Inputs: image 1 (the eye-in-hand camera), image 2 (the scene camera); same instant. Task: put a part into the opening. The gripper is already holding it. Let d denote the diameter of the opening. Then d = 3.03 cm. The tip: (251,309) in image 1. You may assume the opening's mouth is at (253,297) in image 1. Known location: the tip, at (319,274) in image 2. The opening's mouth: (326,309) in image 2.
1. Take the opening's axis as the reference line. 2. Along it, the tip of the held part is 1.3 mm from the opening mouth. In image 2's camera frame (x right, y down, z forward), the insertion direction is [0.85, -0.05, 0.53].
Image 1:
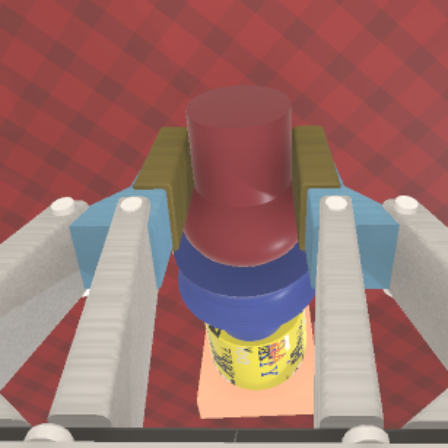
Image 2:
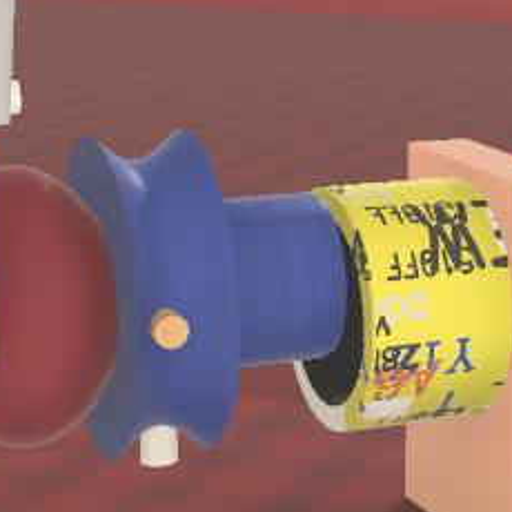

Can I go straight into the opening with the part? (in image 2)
Not yet. Swing the part's rear end 3° to the near side, pivoting on its tip. Shift the part 5.8 mm toward the bottom of the picture and 1.9 mm to the far side. Then push it straight in.
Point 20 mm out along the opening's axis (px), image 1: (248,259)
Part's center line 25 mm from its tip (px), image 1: (248,258)
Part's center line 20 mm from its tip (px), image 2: (197,287)
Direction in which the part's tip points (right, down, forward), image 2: [0.87, -0.06, 0.49]
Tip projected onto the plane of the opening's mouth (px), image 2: (327,273)
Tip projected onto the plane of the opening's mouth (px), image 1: (251,311)
